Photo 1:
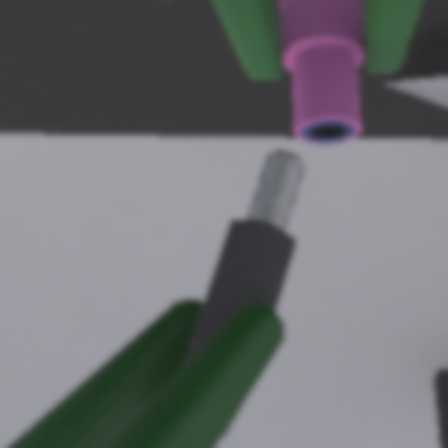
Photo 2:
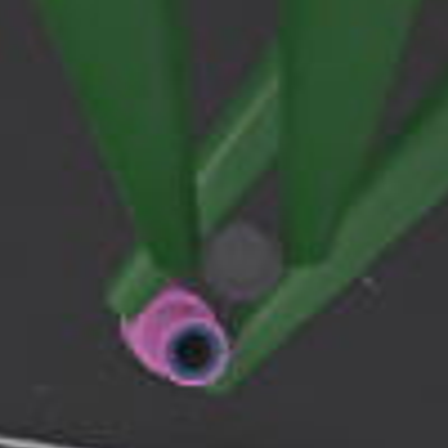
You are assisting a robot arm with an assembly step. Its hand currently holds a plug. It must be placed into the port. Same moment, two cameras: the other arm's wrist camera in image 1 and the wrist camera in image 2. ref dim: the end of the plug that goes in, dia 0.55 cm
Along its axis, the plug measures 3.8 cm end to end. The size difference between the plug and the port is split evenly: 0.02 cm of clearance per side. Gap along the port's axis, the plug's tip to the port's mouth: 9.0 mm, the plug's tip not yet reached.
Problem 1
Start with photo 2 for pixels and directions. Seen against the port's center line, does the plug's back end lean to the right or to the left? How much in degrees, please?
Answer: 14.9° left

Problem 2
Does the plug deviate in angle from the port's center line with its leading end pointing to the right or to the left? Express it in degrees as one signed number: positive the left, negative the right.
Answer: -14.9

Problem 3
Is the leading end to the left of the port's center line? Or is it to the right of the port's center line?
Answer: right

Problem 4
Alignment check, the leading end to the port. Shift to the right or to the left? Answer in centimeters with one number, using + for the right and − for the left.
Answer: -0.5

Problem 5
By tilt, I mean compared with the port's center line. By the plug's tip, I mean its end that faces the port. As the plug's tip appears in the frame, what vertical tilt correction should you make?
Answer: Tip tilted up

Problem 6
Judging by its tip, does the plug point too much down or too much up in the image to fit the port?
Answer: down

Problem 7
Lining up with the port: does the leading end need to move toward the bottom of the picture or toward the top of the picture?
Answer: down

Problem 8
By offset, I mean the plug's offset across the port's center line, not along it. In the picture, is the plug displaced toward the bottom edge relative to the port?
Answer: No

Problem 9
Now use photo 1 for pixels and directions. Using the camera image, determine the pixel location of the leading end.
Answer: x=287, y=156

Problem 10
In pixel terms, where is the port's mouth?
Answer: x=328, y=131

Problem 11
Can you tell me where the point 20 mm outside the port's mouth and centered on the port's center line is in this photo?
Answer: x=336, y=261

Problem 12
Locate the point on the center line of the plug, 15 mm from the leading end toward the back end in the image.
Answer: x=254, y=261

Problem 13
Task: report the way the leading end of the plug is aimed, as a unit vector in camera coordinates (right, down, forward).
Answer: [0.25, -0.88, 0.39]

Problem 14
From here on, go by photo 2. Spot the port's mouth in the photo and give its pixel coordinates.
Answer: x=193, y=352

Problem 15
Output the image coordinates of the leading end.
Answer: x=242, y=268

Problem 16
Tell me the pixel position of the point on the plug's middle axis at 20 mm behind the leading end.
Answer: x=241, y=260

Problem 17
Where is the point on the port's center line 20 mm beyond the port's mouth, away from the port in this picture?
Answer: x=229, y=386

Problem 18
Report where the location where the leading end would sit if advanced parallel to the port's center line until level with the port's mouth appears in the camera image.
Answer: x=225, y=258

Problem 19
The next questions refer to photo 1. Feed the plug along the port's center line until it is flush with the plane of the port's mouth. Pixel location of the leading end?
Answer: x=285, y=95
